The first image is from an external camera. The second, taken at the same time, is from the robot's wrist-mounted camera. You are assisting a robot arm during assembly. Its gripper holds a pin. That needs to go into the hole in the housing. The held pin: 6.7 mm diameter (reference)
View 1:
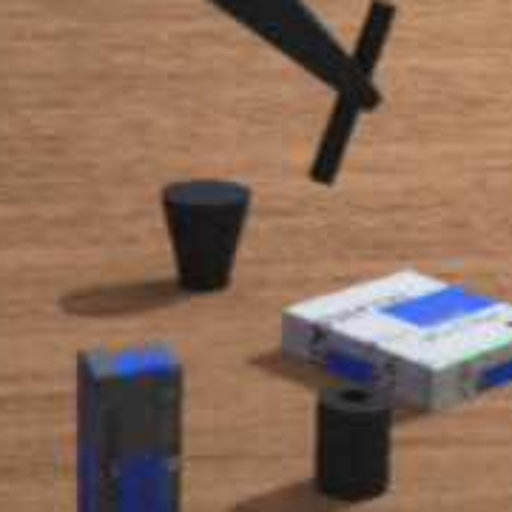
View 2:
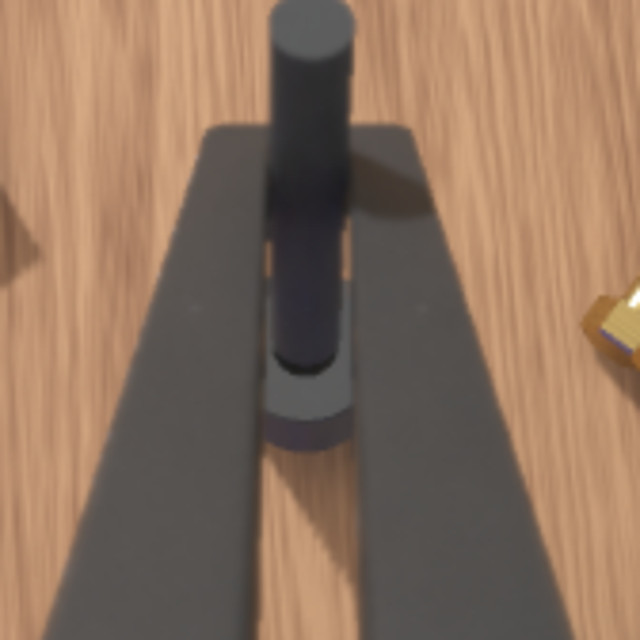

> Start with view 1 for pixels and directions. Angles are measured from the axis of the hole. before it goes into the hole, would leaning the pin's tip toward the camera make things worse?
yes

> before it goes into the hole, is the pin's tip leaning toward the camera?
yes

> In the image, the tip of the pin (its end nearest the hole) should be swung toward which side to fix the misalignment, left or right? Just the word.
right

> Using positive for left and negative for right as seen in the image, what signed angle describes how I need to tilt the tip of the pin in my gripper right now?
-17.6°

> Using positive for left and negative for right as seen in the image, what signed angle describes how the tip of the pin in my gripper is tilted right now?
17.6°

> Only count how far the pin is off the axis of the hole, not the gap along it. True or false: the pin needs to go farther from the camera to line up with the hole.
True

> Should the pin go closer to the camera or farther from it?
Farther

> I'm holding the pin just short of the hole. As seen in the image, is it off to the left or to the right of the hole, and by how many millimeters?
To the left, 10.8 mm

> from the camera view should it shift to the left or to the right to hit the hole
to the right

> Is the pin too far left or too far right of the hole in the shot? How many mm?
Left, 10.8 mm
